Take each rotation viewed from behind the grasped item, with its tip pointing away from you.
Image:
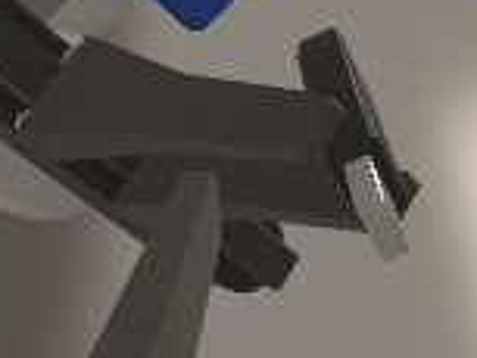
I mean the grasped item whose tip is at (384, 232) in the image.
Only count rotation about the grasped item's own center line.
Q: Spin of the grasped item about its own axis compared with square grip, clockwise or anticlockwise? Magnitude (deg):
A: anticlockwise, 16 degrees
